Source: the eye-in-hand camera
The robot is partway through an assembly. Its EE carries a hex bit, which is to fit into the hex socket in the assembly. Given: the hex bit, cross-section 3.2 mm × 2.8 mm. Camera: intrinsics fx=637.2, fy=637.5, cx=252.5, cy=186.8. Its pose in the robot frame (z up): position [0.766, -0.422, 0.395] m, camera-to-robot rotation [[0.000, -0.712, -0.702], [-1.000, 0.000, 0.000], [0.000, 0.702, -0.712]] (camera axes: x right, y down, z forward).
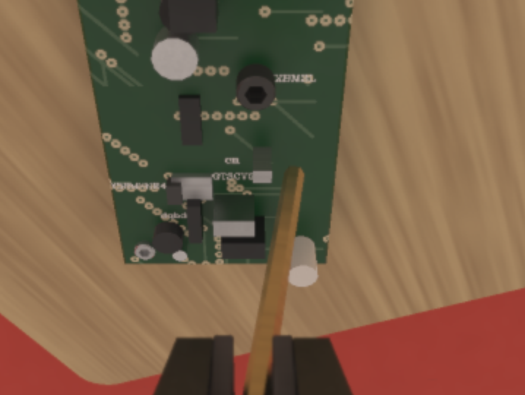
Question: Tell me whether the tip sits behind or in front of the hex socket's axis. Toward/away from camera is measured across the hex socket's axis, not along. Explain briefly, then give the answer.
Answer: Tip at (294, 172), hex socket at (255, 94)
Gap along the axis ≈ 16.0 mm
Pushed straight in, it lands at (289, 118)
Its miss has a component of 24.9 px away from the viewer
Scale that way ≈ 4.81 px/mm
Offset = 24.9 / 4.81 = 5.2 mm
Answer: behind

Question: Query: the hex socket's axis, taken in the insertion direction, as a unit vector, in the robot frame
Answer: [-0.10, 0.00, -1.00]

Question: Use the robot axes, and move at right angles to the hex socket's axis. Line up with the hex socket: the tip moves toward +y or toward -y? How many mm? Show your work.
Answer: Move to the right ≈ -5.9 mm, along [0.06, -1.00, -0.01]
Move away from the viewer ≈ -5.2 mm, along [-0.99, -0.06, 0.10]
y: -5.9 × -1.0 + -5.2 × -0.06 = 6.2 mm
Answer: 6.2 mm +y

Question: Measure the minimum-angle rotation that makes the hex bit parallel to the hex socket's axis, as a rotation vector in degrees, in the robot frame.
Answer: [9, 0, -1]

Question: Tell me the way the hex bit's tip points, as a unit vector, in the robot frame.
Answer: [-0.09, -0.15, -0.98]

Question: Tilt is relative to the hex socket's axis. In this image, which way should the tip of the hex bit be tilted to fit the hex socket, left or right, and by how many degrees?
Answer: Left, 9 degrees
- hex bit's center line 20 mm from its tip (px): (279, 261)
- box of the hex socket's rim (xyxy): [244, 86, 266, 103]
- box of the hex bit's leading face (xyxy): [284, 165, 303, 179]
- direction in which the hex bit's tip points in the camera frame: [0.15, -0.62, 0.77]
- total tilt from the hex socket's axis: 9°
